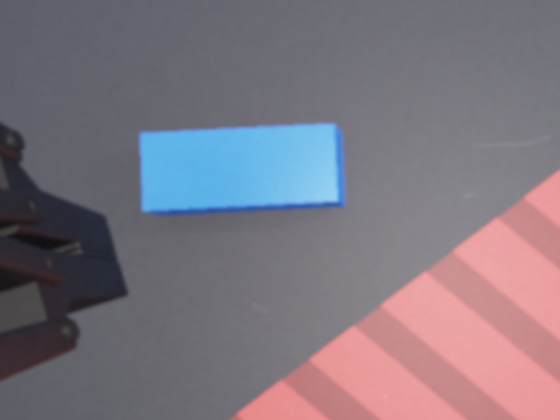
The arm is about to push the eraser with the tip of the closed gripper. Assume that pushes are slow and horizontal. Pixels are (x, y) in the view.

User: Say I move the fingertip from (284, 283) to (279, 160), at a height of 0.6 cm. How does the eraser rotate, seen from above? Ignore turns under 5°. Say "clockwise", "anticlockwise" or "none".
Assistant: anticlockwise
